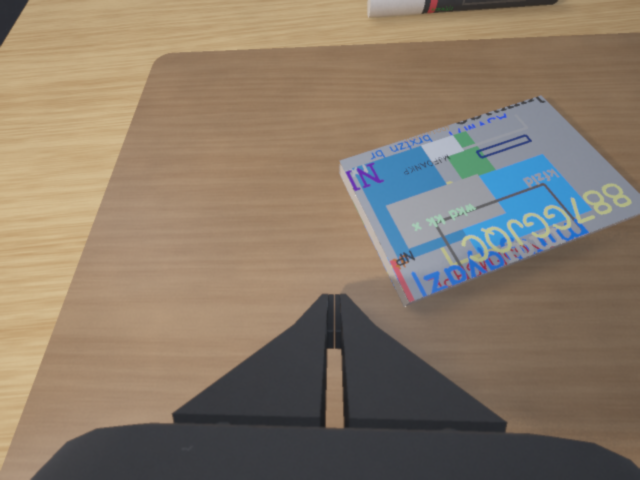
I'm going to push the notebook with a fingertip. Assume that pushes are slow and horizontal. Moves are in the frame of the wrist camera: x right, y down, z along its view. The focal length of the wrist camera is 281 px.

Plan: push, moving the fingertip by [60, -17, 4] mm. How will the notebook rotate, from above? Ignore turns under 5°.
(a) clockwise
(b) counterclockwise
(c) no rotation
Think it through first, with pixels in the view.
The push goes from [334, 301] to [462, 263].
In the view, it goes mostly right.
The center of mass is at [480, 188].
The push's line passes below the center of mass.
Pushing right, below the center of mass, turns it counterclockwise.
Answer: b
